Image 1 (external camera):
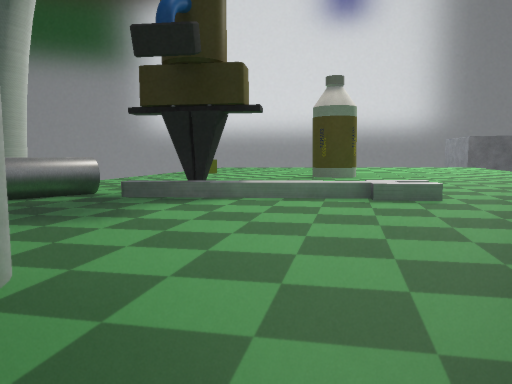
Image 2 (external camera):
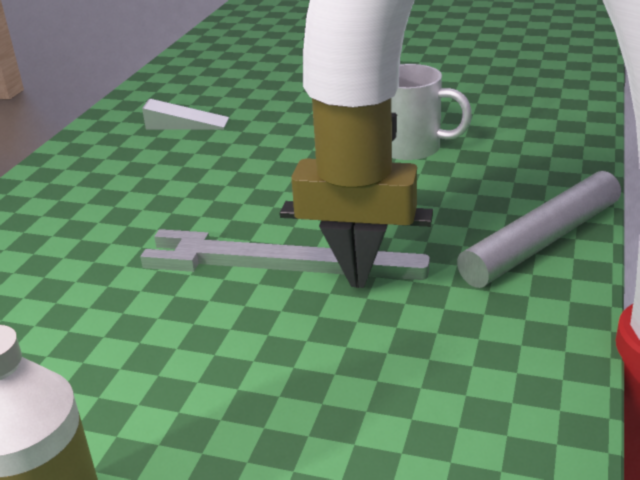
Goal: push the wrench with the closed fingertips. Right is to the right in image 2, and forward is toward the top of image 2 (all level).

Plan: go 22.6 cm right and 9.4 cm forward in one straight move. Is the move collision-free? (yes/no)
no
